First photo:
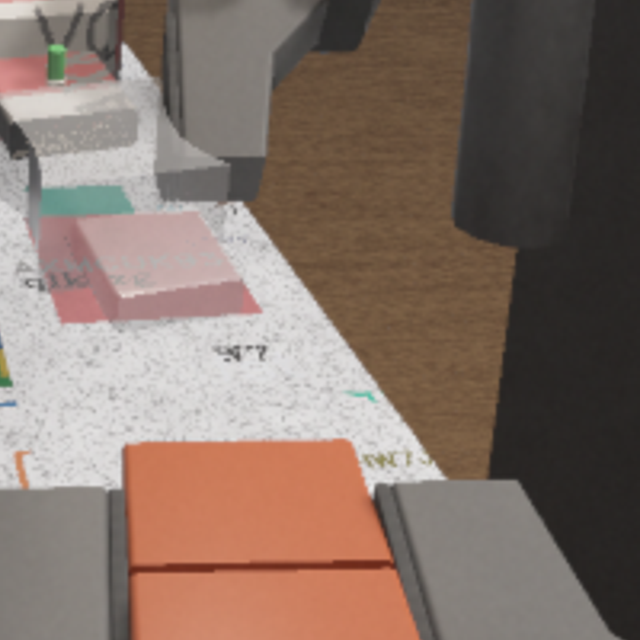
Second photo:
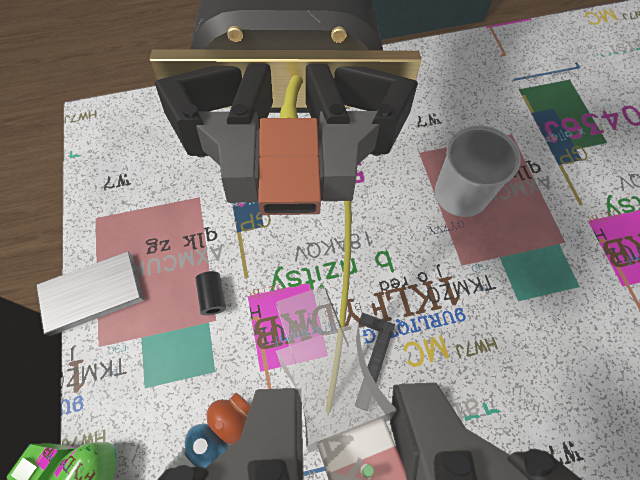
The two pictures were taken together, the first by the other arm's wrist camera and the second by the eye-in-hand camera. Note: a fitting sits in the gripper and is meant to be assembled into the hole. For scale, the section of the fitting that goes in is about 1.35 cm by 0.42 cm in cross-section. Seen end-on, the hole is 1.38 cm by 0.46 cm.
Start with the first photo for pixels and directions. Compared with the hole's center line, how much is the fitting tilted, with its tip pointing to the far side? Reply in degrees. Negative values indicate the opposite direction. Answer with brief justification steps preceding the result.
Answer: Tip at (181, 305)
50 mm back along its center line: (39, 78)
If it were straight, that would be at (155, 133)
The difference has a component of 80.6 px to the near side
At about 7.47 px/mm, that's 80.6 / 7.47 = 10.8 mm
Its rear end leans asin(10.8 / 50) = 12° that way, so its tip points to the far side
Answer: 12
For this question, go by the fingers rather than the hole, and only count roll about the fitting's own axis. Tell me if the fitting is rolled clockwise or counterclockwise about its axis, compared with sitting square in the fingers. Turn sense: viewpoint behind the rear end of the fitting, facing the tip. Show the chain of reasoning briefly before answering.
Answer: Across its tip, its midline runs from (117, 315) to (243, 296)
Square in the fingers, that would run from (117, 318) to (243, 292)
So it's rolled about 3° counterclockwise
Answer: Counterclockwise
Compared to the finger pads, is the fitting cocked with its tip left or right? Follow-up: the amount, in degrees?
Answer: 17° right
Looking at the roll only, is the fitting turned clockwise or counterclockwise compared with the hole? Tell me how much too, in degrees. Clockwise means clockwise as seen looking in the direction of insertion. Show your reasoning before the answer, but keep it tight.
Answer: Across its tip, its midline runs from (117, 315) to (243, 296)
Matched to the hole, that would run from (117, 317) to (243, 294)
So it's rolled about 2° counterclockwise
Answer: 2° counterclockwise
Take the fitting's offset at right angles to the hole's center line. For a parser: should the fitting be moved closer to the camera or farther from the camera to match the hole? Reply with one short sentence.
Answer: It should be moved farther from the camera.
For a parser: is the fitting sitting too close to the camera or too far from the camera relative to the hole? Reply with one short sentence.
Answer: It is too close to the camera.
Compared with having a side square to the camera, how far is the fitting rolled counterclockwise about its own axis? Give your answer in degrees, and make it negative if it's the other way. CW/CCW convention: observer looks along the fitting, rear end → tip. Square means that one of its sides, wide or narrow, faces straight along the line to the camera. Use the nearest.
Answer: 30
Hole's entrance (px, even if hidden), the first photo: (237, 490)
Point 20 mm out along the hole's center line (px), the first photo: (213, 362)
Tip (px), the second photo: (300, 296)
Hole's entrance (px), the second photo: (290, 208)
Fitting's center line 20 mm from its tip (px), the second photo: (327, 369)
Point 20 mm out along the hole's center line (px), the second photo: (291, 274)
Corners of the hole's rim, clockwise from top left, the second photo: (265, 205), (314, 204), (313, 211), (266, 212)
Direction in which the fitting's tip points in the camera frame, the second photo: [-0.34, -0.80, 0.50]
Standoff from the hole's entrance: 27.0 mm
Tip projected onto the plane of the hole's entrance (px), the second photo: (298, 204)
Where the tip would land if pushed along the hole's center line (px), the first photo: (205, 464)
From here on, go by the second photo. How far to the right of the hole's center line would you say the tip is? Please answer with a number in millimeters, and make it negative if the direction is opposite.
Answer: 2.5
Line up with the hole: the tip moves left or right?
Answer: Left
